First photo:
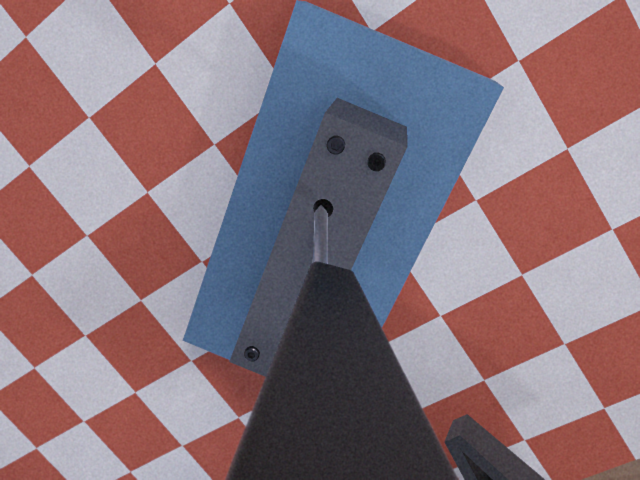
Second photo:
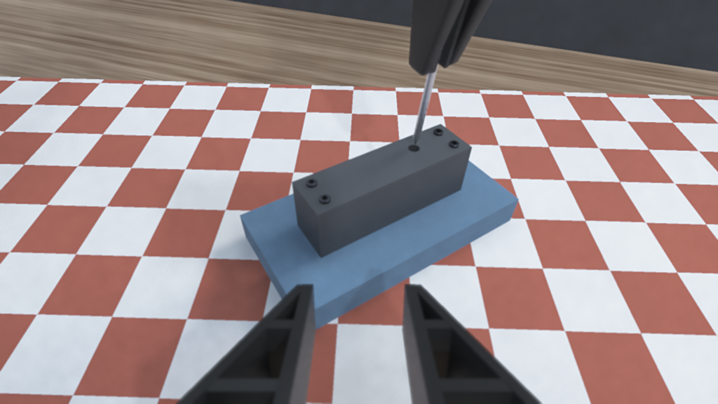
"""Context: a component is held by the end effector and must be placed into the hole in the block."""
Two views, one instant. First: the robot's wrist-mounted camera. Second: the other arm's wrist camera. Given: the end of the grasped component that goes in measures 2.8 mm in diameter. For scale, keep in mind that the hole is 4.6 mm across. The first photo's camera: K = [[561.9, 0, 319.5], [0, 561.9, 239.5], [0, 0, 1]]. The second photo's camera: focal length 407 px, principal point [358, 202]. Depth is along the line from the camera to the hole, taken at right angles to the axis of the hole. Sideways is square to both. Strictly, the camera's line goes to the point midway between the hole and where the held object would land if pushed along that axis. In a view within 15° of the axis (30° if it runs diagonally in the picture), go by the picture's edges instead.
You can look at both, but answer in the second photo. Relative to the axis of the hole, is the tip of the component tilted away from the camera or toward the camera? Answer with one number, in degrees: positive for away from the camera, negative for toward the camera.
+9

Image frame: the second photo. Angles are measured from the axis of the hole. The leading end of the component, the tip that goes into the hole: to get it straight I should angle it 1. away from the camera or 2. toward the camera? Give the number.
2

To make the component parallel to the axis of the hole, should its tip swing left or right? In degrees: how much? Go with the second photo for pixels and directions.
4° right

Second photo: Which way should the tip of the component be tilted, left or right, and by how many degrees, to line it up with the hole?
Right, 4 degrees

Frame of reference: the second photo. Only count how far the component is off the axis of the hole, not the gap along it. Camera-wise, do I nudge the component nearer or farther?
nearer

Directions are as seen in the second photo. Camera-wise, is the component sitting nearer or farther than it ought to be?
farther
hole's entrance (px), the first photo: [323, 208]
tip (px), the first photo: [321, 205]
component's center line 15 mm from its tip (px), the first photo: [320, 237]
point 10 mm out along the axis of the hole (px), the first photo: [316, 223]
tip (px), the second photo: [414, 144]
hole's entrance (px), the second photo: [413, 148]
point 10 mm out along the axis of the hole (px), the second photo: [416, 127]
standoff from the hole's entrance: 1 mm
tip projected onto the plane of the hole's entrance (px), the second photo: [414, 146]
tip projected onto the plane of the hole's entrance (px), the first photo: [321, 204]

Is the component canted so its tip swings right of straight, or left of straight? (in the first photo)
Left

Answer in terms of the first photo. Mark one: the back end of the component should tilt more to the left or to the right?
left
